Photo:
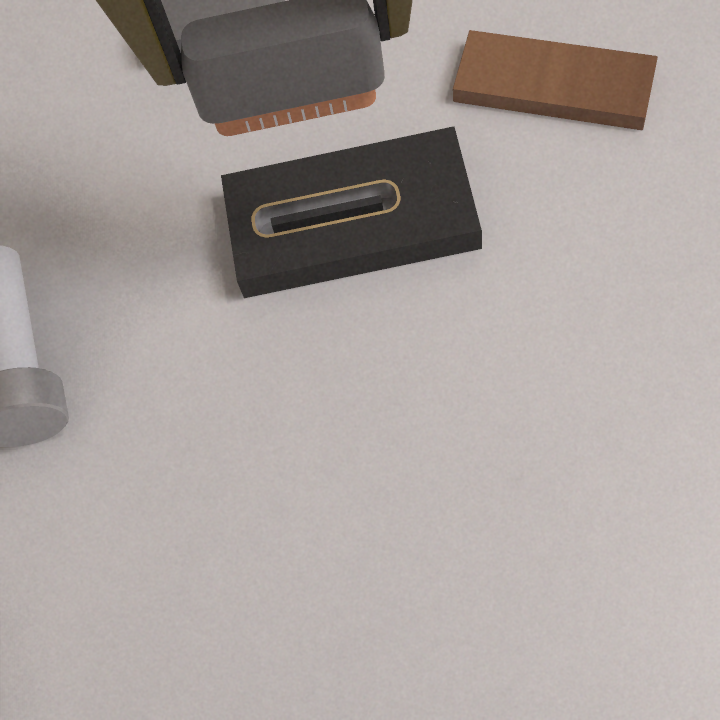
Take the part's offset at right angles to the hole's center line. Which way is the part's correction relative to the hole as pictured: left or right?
Right
